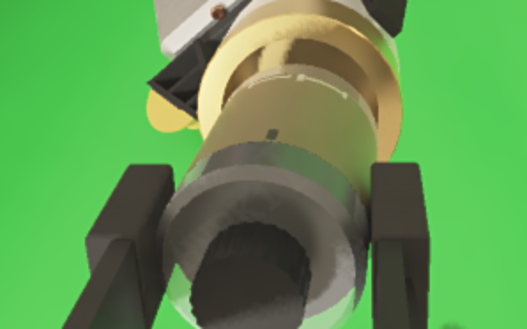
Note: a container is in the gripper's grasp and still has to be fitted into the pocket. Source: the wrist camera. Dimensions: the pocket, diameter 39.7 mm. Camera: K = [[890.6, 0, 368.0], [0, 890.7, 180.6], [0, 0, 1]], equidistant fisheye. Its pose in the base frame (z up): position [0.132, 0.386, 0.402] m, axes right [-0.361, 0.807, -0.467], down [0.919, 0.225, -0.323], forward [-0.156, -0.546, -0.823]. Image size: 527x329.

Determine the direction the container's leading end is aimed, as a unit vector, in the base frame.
[-0.53, -0.55, -0.64]
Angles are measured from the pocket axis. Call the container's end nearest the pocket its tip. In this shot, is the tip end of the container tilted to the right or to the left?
It's tilted to the right.
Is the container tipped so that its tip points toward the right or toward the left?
Its tip points toward the right.
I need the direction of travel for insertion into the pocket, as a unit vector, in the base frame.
[-0.52, -0.59, -0.62]
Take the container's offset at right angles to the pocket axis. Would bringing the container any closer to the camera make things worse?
No
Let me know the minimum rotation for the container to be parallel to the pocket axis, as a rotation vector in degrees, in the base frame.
[-2, 0, 1]
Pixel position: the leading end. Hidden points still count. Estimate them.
(298, 138)
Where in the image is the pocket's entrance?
(299, 114)
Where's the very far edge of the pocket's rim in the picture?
(284, 184)
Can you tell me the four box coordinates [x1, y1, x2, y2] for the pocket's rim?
[221, 38, 378, 186]
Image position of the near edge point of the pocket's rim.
(315, 40)
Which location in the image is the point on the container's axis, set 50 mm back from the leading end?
(268, 235)
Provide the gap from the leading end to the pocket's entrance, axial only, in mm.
10.8 mm
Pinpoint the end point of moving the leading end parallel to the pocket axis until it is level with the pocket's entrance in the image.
(301, 123)
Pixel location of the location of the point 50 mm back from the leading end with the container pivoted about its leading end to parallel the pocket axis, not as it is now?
(278, 235)
